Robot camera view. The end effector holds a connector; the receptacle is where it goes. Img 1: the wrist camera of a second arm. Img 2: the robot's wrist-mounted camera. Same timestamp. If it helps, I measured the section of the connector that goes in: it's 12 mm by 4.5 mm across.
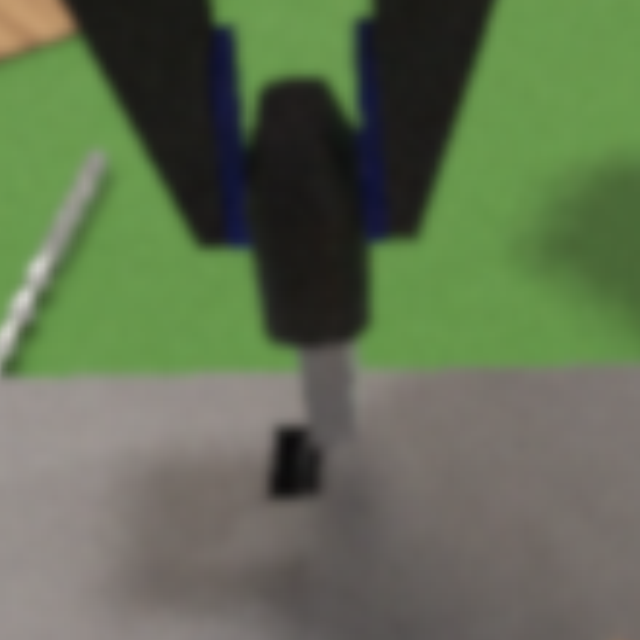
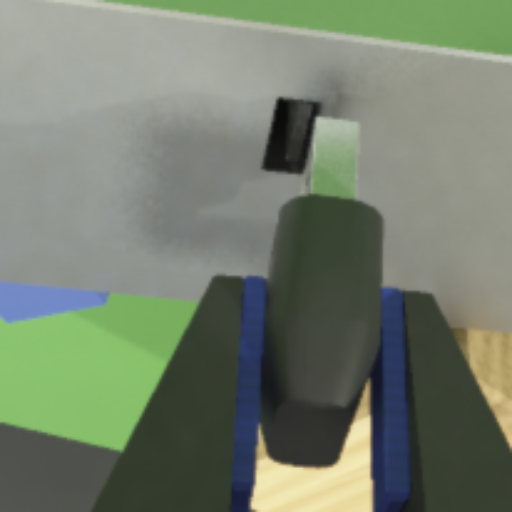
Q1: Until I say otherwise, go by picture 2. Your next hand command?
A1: Tilt the connector's tail end 3.2° right, pivoting on its tip. Twist it 2.2° clockwise, as seen from its tail end. Shift the connector 4.2 mm left and 1.9 mm away from the camera. Then guide it straight in.
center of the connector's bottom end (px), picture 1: (336, 409)
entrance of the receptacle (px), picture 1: (296, 461)
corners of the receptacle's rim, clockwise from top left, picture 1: (274, 425), (325, 424), (318, 498), (265, 499)
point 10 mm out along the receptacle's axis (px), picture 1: (287, 369)
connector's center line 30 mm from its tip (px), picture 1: (293, 116)
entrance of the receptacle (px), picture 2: (290, 137)
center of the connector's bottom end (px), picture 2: (330, 155)
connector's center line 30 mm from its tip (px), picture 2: (309, 428)
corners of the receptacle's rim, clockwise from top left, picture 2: (276, 96), (322, 102), (303, 175), (260, 170)
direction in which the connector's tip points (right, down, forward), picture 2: [0.06, -0.69, 0.72]
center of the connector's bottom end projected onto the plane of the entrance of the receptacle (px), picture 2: (330, 126)
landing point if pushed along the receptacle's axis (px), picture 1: (339, 445)
